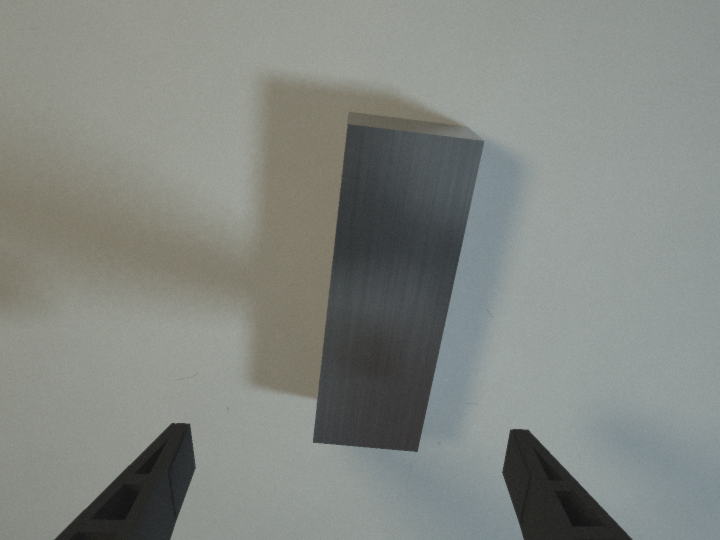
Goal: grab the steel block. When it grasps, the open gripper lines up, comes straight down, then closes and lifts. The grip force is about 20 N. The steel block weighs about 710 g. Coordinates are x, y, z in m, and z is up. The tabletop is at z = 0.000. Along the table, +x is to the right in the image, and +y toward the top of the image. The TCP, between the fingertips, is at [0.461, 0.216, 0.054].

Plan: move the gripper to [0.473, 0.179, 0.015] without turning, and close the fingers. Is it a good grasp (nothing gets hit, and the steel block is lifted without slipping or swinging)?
No

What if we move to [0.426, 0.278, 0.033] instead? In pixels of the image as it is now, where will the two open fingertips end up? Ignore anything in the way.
[45, 198] and [374, 207]

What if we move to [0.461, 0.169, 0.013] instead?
[239, 465] and [463, 468]

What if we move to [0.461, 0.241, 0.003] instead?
[226, 281] and [474, 286]
